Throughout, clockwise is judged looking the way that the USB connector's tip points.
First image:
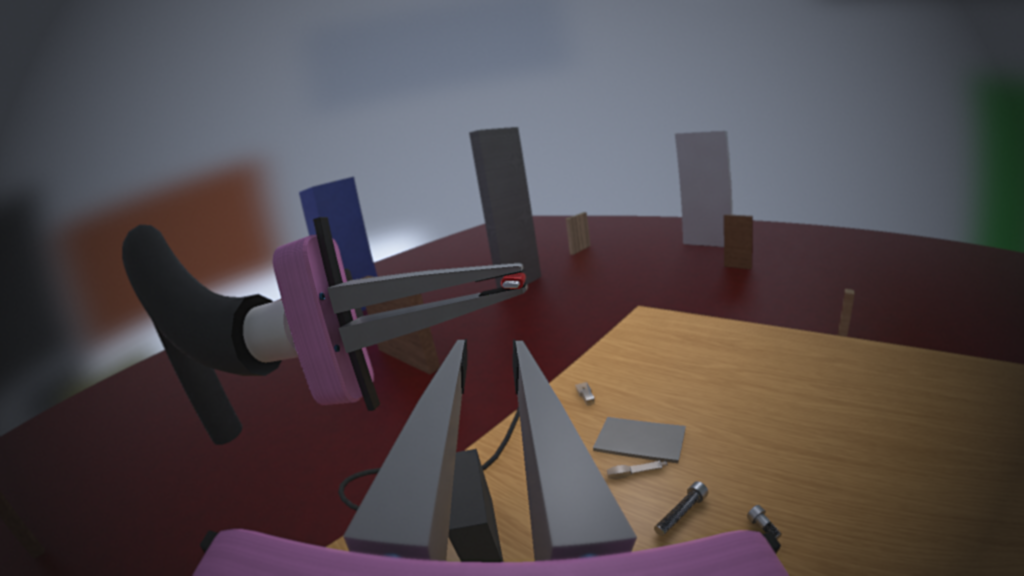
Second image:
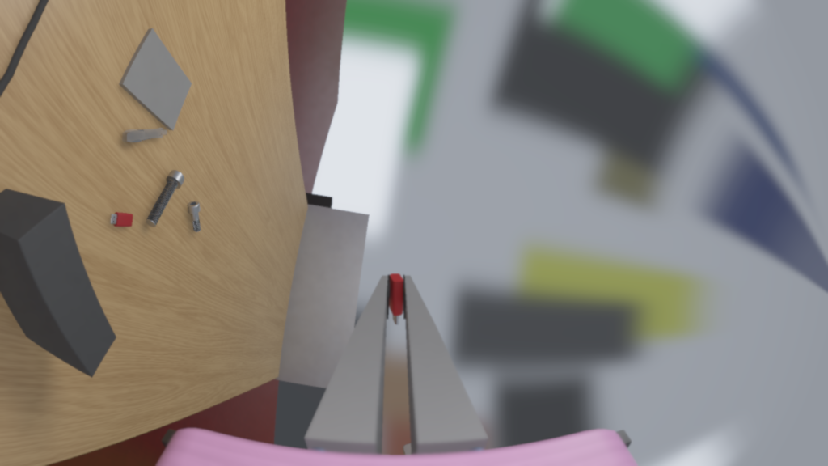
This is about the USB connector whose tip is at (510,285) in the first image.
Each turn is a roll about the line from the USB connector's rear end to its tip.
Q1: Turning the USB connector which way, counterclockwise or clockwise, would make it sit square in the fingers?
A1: Clockwise

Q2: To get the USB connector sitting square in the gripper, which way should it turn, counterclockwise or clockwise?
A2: Clockwise
